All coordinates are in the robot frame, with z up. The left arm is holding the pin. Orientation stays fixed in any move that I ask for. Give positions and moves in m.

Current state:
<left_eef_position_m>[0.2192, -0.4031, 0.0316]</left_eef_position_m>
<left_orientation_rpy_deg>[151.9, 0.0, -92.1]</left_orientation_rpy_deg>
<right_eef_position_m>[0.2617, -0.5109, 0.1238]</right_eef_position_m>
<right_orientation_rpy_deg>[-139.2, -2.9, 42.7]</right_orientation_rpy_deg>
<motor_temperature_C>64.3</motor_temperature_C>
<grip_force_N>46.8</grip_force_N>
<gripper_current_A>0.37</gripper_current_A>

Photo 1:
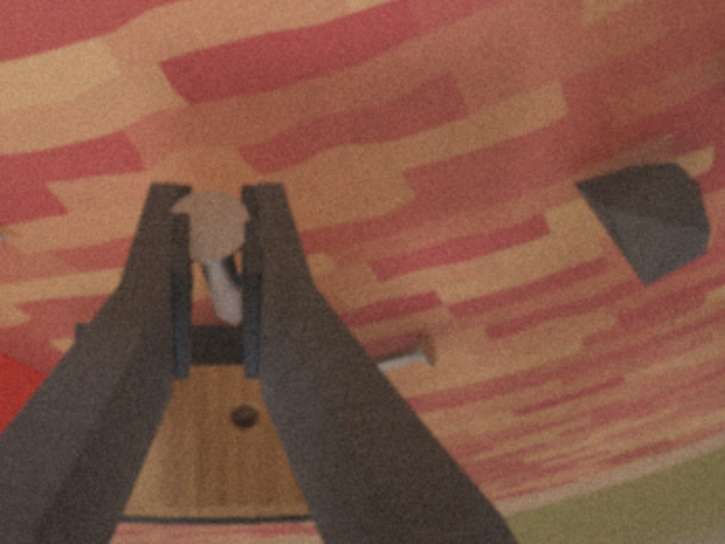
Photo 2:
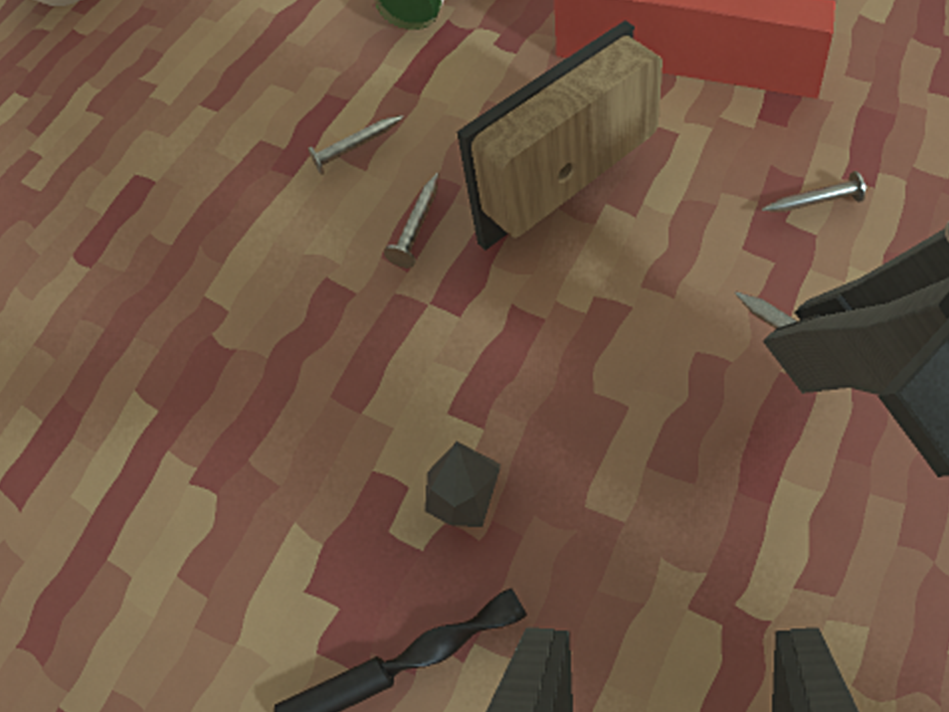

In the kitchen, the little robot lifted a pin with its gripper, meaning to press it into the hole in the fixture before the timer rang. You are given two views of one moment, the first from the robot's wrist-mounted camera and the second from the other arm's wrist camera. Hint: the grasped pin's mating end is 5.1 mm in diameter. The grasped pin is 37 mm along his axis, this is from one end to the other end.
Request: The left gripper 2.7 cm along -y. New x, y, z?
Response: [0.2192, -0.4301, 0.0316]
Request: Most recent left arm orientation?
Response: [151.9, 0.0, -92.1]
